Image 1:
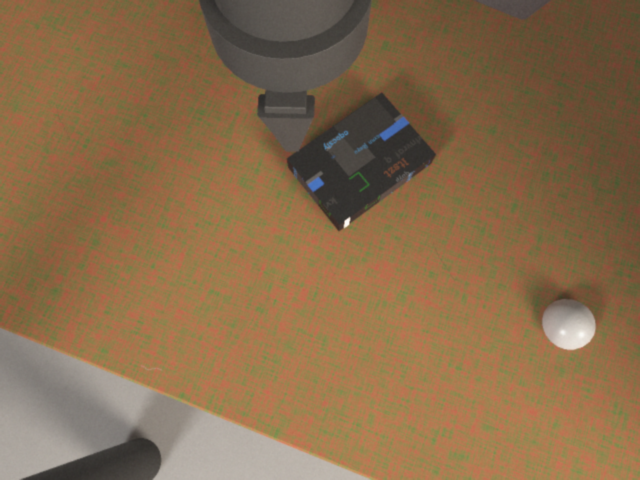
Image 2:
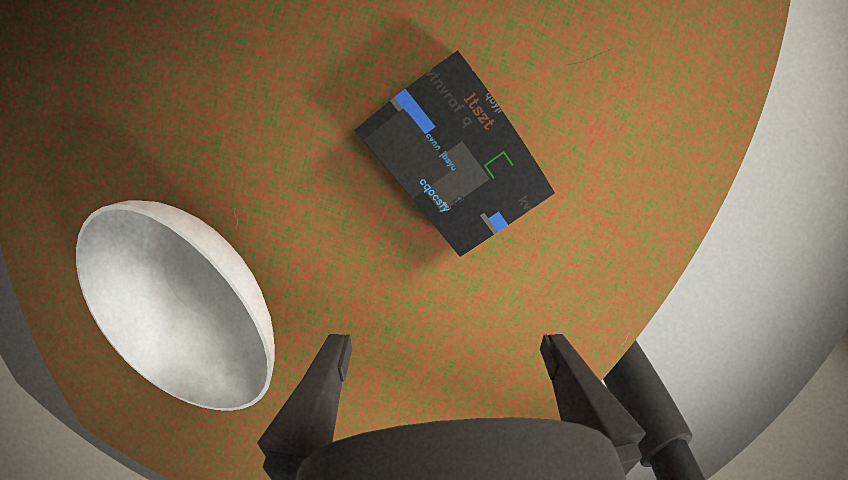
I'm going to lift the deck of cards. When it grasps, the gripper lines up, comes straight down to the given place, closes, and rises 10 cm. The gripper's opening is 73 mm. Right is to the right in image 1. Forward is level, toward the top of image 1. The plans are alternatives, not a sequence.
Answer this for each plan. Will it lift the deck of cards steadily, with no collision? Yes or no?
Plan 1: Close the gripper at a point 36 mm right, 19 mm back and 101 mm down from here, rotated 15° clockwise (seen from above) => No
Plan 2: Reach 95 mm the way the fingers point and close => No
